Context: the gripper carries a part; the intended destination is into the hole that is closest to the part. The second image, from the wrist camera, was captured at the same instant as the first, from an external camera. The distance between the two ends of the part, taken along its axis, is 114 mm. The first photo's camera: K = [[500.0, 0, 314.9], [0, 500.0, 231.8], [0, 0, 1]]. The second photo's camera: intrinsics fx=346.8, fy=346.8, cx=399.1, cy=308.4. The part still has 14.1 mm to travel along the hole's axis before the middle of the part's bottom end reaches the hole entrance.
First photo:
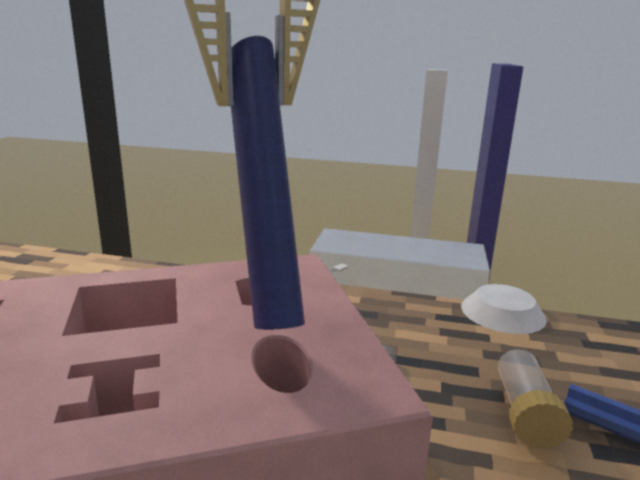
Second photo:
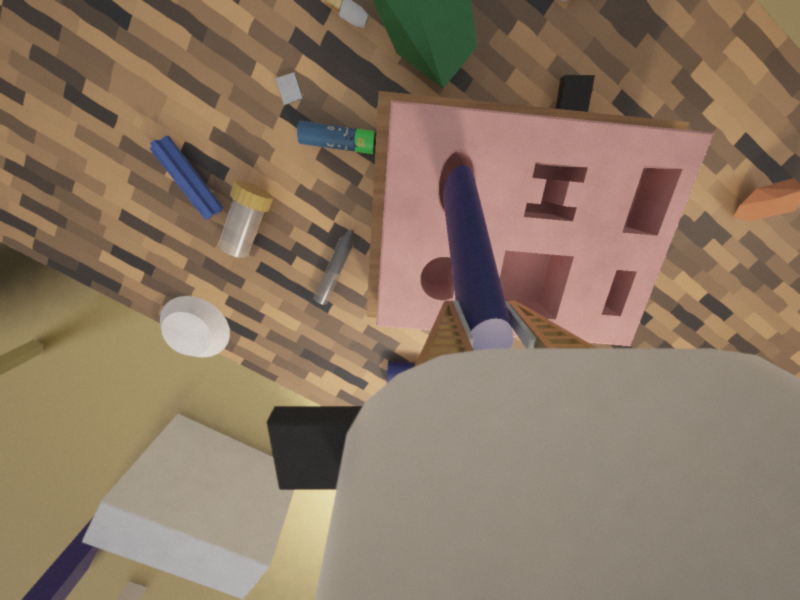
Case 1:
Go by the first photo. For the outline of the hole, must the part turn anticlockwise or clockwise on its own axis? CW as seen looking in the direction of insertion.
clockwise
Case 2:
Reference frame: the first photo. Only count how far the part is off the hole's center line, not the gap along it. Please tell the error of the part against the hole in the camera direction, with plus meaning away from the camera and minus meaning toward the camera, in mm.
+4.7 mm
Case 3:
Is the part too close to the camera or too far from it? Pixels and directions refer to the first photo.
Too far
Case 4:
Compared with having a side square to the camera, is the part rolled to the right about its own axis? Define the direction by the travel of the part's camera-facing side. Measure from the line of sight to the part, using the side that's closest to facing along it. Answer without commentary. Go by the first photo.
yes
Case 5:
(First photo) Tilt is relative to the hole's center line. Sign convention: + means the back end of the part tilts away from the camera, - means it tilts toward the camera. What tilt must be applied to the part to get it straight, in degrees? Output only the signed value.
-25
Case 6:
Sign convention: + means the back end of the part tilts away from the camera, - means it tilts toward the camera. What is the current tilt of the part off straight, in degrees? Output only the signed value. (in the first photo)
+25
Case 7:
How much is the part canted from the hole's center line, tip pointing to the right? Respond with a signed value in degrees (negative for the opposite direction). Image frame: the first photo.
6
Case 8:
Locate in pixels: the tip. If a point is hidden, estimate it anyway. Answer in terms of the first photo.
(279, 325)
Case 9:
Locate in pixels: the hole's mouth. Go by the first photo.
(281, 361)
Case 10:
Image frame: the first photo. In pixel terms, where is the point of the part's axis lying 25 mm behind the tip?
(272, 264)
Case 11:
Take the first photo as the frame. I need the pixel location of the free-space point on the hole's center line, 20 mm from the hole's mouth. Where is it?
(281, 318)
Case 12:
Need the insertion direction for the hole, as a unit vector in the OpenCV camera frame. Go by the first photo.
[-0.03, 0.94, 0.35]
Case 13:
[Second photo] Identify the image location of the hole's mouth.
(456, 183)
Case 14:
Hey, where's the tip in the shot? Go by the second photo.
(459, 193)
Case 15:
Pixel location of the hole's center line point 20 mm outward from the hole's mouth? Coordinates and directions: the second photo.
(461, 185)
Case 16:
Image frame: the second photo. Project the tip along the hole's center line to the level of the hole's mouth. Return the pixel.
(455, 191)
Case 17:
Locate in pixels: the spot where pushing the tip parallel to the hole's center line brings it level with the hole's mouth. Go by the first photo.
(278, 354)
